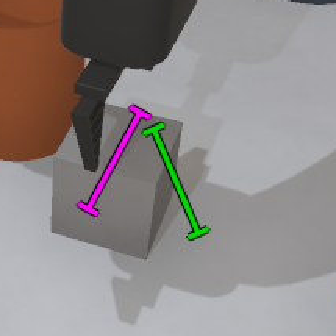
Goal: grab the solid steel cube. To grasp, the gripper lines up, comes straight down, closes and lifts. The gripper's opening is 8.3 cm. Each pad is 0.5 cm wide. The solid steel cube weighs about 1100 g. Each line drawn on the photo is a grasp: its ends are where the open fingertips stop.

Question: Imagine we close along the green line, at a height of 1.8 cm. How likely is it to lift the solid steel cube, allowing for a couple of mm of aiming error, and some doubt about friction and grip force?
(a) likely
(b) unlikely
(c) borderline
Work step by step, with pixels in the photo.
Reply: Open fingertips: (153, 129) and (198, 233)
Way in: clear.
The fingers overlap it by 3.3 cm from their tips.
They meet a corner or a slope.
That's too steep for friction to hold.
Answer: b
